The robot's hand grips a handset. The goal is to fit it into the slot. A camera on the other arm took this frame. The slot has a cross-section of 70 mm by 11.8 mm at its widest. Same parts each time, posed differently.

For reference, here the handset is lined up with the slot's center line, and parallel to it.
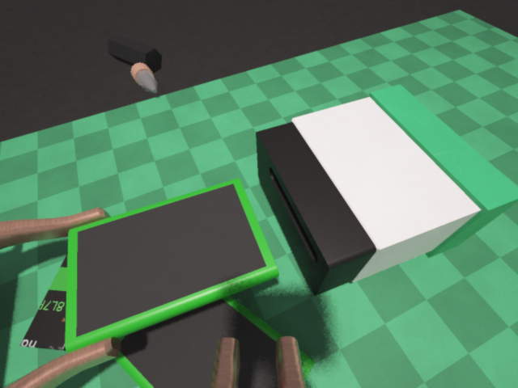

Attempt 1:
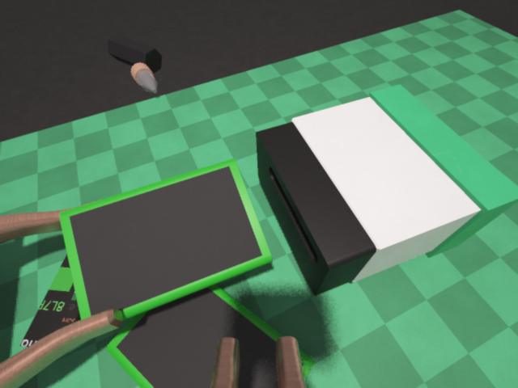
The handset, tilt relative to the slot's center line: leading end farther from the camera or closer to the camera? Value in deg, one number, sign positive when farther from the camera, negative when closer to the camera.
0
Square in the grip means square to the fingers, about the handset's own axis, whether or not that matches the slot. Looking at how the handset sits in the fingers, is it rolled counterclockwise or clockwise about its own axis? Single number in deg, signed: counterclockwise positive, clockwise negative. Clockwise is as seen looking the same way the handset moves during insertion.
-20
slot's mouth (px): (290, 210)

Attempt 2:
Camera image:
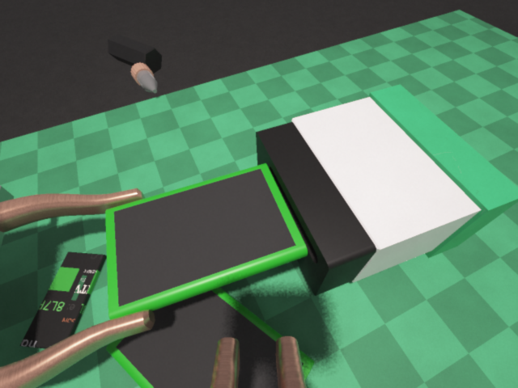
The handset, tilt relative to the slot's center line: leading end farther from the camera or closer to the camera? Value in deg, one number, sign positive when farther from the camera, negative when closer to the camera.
-1
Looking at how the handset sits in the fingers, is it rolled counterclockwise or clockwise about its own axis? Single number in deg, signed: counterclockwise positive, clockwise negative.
0
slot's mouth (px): (290, 210)

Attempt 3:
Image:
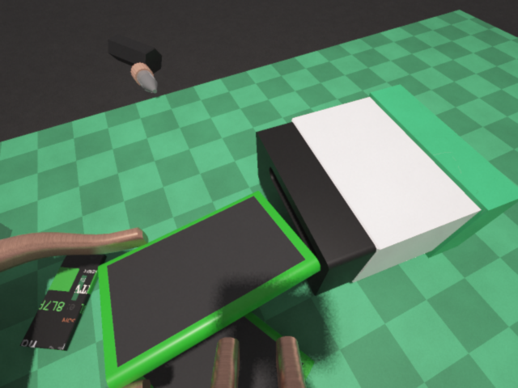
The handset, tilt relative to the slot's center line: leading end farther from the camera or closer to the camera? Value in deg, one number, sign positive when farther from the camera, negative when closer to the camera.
3
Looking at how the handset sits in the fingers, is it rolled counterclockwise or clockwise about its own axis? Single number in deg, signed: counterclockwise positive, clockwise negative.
14
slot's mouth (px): (290, 210)
